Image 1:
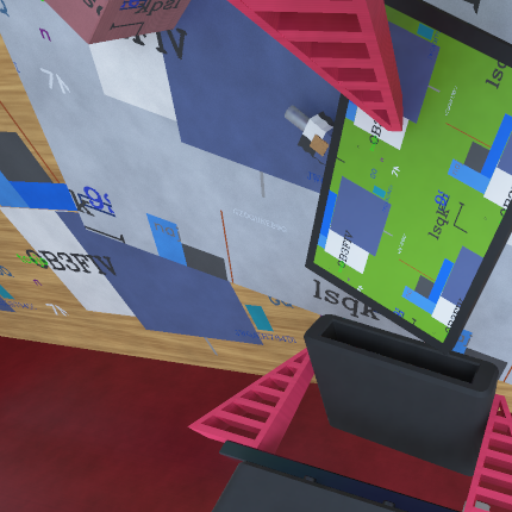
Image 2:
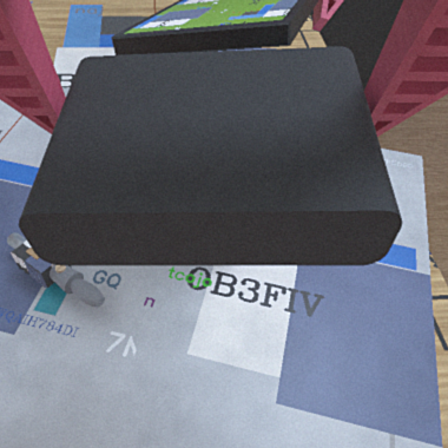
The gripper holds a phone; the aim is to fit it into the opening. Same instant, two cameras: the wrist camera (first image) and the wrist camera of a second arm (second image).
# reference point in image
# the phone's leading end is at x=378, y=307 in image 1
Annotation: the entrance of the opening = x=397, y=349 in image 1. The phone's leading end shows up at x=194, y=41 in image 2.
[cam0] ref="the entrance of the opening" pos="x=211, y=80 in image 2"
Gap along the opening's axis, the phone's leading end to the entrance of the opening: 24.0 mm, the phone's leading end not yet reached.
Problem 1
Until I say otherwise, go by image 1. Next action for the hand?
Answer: Tilt the phone's rear end 20° to the left and 3° toward the viewer, pivoting on its leading end. Turn it 7° anticlockwise, as seen from its rear end. Move the phone 6.4 mm to the right and 2.6 mm toward the viewer. Then guide it straight in.
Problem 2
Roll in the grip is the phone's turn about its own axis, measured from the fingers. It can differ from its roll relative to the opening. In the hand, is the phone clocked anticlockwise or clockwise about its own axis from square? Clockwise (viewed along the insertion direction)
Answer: Clockwise
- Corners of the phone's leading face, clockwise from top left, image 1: x=306, y=268, x=316, y=263, x=452, y=347, x=445, y=355
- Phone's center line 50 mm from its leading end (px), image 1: x=415, y=198
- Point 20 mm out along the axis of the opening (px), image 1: x=395, y=317
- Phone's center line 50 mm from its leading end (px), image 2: x=230, y=13
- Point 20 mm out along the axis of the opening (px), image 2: x=212, y=49
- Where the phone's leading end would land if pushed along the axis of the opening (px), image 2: x=191, y=77
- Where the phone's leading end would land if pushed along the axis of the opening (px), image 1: x=383, y=346
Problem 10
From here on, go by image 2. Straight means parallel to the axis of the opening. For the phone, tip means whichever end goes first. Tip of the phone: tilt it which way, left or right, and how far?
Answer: 17° to the right
